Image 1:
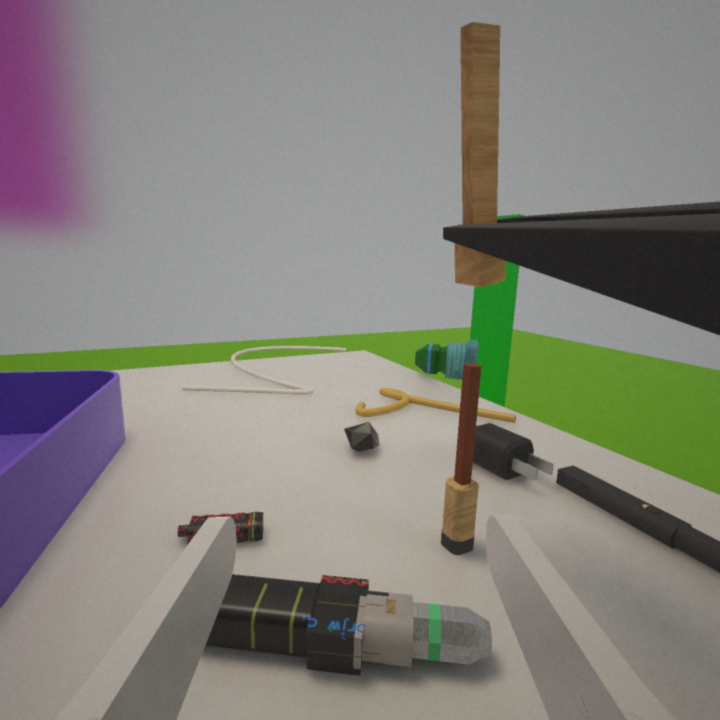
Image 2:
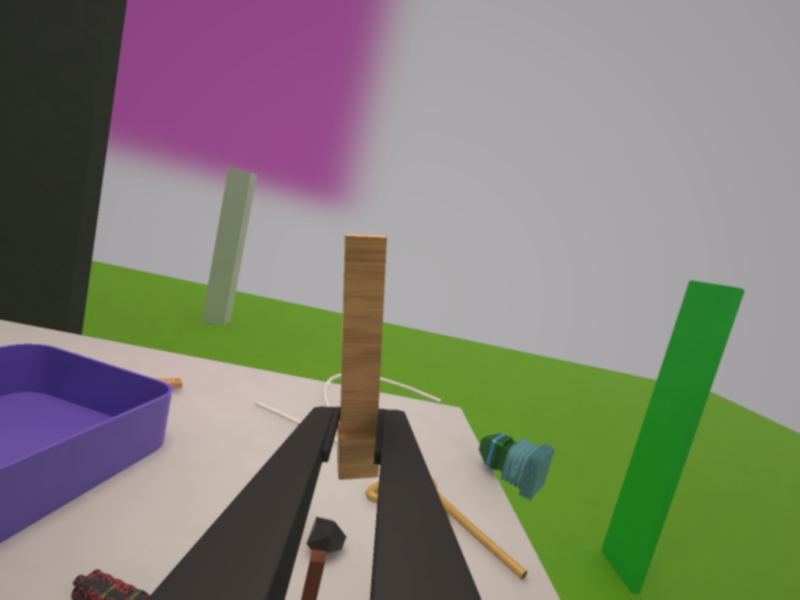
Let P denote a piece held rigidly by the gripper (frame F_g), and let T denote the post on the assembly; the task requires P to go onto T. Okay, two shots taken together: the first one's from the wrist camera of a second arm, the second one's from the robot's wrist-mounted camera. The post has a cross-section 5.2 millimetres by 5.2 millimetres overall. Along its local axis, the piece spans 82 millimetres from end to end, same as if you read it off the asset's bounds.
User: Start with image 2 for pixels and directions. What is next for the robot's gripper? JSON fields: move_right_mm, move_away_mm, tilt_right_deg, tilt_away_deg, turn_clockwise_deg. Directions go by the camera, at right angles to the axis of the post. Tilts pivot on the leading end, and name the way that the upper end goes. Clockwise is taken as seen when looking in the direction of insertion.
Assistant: {"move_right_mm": -6.1, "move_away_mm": -7.8, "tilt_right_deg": 10, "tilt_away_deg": 5, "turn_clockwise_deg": 5}
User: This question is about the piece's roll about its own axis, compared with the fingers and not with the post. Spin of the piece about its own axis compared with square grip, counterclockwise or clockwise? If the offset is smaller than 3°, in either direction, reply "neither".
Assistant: counterclockwise
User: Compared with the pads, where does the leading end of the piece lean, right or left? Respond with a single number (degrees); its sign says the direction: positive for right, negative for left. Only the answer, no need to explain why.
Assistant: 0
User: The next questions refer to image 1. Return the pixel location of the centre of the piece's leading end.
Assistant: (479, 281)
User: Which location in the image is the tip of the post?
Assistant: (472, 365)
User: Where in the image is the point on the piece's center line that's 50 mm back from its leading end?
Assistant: (480, 137)
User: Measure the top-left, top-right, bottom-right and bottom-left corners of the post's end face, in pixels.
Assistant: (462, 364), (472, 363), (482, 366), (472, 367)
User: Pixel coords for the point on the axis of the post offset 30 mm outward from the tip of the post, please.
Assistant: (479, 284)
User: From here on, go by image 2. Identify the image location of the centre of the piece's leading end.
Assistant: (357, 466)
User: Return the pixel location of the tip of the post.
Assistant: (318, 556)
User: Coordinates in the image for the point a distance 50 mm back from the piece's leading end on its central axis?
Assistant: (362, 332)
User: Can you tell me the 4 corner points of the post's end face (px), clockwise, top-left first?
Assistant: (311, 549), (326, 551), (325, 562), (310, 560)
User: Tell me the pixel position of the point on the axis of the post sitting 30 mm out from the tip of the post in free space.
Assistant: (336, 477)
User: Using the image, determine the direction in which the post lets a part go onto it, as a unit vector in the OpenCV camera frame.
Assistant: [-0.23, 0.96, 0.13]
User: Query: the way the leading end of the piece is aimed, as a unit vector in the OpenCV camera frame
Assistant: [-0.06, 0.97, 0.23]
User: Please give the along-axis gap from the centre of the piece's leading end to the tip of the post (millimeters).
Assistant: 31 mm
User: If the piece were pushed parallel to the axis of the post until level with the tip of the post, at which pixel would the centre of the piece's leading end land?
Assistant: (339, 543)
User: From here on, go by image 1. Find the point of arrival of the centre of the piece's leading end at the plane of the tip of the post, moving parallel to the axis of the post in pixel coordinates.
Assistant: (473, 359)
